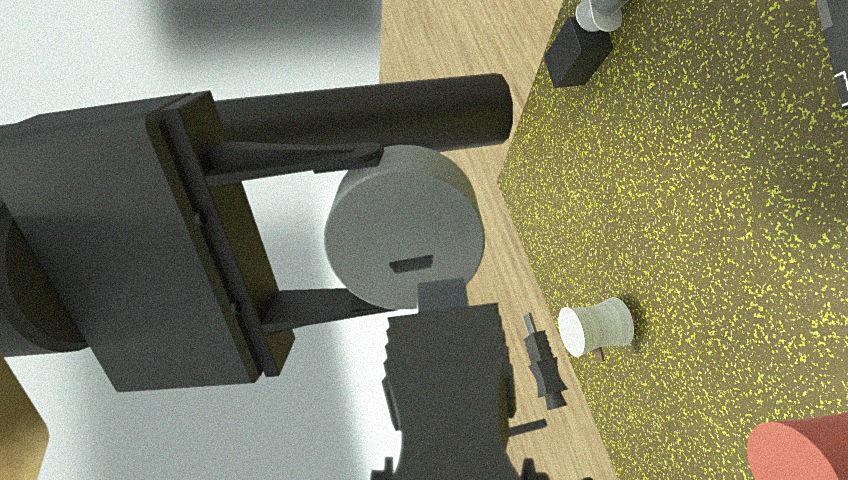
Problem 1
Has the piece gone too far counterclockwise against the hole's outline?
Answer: No

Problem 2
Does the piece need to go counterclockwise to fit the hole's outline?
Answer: Yes

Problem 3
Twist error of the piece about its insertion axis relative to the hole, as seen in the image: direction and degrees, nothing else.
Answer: clockwise 3°

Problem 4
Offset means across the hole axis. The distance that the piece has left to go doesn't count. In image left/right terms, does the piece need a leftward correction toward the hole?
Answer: Yes

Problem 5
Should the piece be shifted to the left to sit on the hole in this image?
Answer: Yes

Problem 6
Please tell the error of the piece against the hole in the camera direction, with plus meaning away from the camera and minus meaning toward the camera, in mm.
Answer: -1 mm

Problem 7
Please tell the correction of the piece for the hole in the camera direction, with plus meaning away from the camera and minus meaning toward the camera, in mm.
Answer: +1 mm
